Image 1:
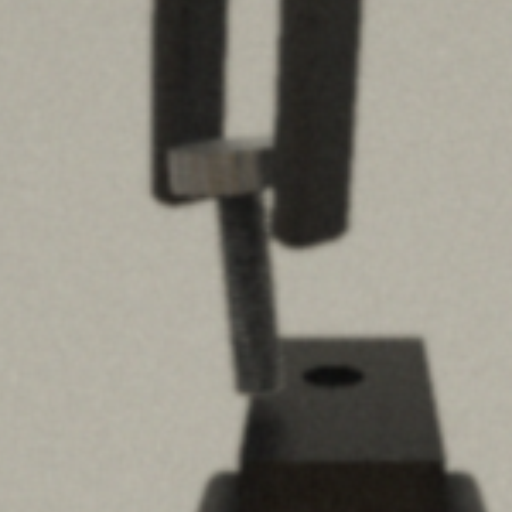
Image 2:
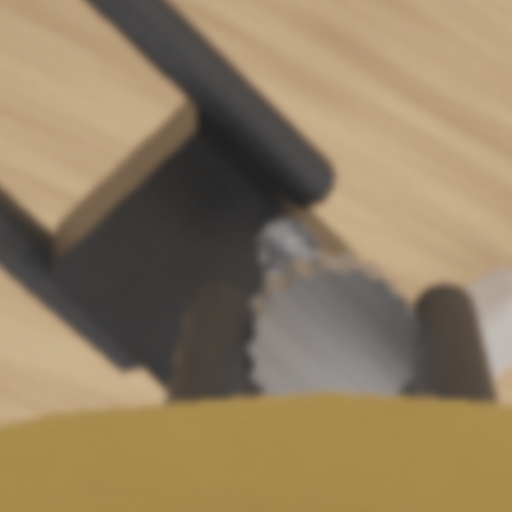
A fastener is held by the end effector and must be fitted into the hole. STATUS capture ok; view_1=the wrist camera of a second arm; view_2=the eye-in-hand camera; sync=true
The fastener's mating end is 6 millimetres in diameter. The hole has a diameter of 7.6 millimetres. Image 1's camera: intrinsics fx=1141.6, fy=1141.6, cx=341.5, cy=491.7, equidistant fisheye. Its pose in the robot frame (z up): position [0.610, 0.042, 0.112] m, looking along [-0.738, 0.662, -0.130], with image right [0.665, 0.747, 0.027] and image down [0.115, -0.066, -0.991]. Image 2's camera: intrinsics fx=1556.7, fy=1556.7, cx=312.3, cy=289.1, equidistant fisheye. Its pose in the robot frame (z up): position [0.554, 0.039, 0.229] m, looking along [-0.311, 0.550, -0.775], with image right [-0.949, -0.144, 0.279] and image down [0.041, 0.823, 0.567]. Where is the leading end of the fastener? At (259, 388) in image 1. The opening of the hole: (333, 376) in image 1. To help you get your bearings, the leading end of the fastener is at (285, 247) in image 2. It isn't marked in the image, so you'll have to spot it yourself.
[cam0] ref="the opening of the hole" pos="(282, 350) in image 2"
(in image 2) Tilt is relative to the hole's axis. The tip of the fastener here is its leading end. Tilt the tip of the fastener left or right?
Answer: Right
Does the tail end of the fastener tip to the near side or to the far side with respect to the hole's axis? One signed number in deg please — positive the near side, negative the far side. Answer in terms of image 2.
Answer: -1
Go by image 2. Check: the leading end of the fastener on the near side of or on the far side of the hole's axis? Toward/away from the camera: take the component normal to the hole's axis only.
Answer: near side
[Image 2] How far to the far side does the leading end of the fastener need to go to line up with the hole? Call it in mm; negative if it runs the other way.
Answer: 12
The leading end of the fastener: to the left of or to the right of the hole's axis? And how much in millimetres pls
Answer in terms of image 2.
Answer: right, 2 mm
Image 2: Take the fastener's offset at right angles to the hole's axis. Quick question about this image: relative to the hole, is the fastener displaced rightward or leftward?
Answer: It's displaced rightward.
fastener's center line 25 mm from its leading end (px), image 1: (237, 167)
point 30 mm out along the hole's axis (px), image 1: (332, 126)
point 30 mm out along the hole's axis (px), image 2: (300, 482)
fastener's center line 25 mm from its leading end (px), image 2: (330, 339)
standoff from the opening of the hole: 2 mm
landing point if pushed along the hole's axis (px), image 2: (284, 241)
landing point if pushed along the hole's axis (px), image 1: (259, 404)
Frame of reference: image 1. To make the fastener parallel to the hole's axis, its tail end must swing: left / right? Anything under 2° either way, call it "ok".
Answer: right
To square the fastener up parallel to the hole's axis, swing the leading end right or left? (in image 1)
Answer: left
